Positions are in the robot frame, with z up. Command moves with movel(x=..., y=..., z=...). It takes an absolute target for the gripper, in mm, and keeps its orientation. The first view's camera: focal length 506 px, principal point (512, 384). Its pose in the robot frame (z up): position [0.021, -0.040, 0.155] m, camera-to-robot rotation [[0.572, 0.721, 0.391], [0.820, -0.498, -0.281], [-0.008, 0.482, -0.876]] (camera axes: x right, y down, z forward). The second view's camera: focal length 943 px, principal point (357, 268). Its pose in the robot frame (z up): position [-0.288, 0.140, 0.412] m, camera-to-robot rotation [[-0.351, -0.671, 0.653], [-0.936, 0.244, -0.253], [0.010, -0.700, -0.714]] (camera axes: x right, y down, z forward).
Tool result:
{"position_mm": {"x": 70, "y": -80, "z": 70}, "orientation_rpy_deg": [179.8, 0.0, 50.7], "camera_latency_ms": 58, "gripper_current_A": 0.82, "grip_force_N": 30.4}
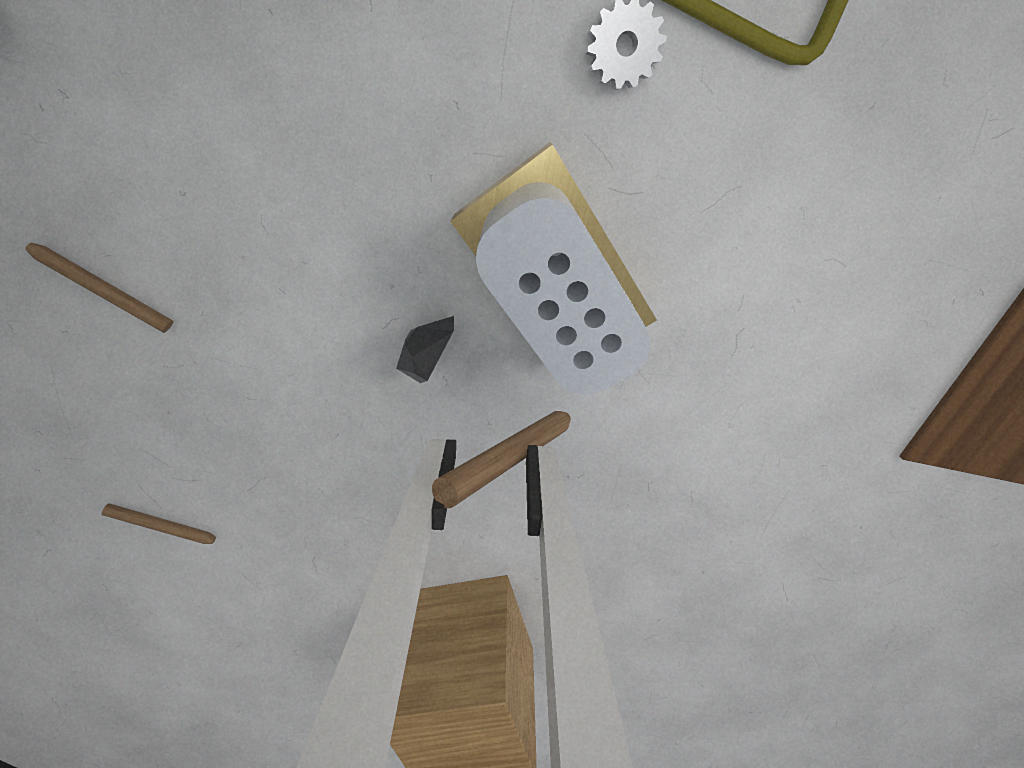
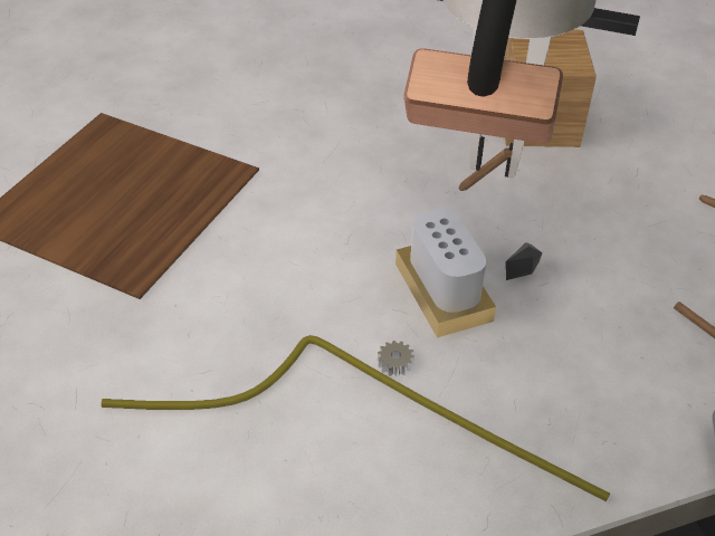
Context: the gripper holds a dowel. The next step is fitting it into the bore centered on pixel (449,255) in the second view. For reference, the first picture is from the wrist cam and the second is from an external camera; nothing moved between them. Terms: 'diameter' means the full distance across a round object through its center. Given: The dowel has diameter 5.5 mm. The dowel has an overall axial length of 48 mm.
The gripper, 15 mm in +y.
movel(x=70, y=-65, z=70)
